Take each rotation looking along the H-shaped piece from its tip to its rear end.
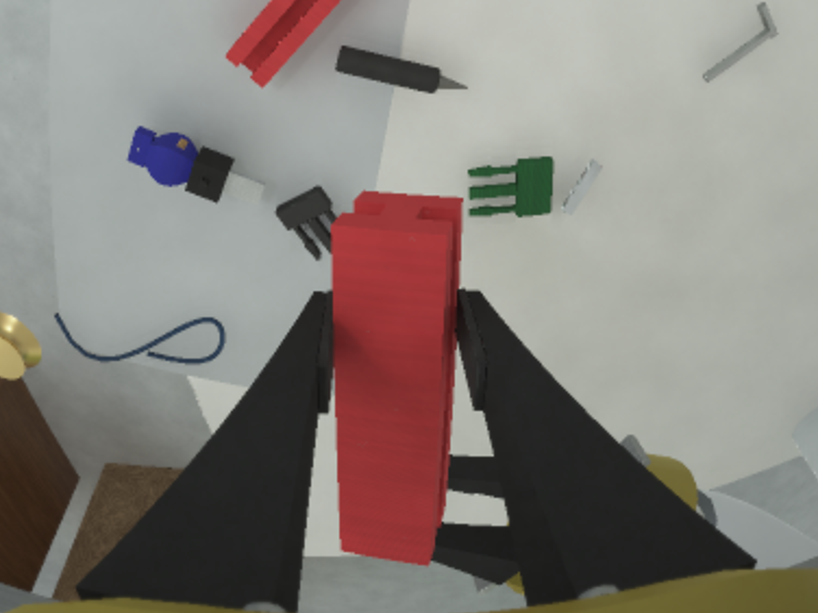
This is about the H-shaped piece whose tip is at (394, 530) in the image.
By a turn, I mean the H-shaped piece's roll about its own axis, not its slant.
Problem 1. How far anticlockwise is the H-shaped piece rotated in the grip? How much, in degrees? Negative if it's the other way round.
+15
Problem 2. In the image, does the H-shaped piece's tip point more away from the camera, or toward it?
away
